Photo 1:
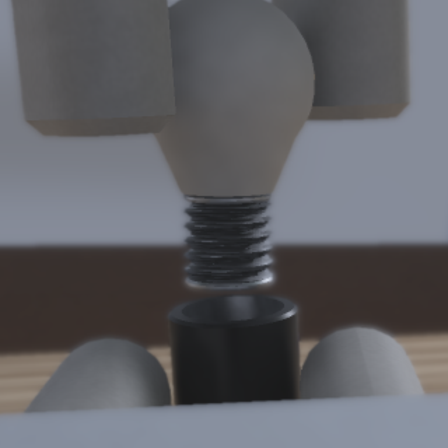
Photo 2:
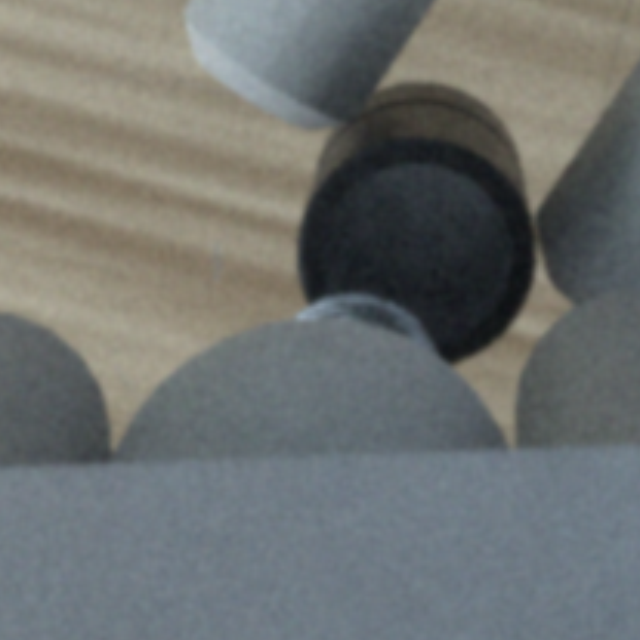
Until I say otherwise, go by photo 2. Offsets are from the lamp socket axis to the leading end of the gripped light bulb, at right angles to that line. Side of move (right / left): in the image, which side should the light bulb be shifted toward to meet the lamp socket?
Right
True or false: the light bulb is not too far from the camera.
False
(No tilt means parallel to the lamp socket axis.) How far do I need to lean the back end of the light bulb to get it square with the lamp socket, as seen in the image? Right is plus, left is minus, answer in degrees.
3°
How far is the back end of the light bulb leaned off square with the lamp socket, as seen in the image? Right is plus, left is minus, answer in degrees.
-3°
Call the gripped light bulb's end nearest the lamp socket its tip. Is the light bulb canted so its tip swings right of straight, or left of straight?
Right
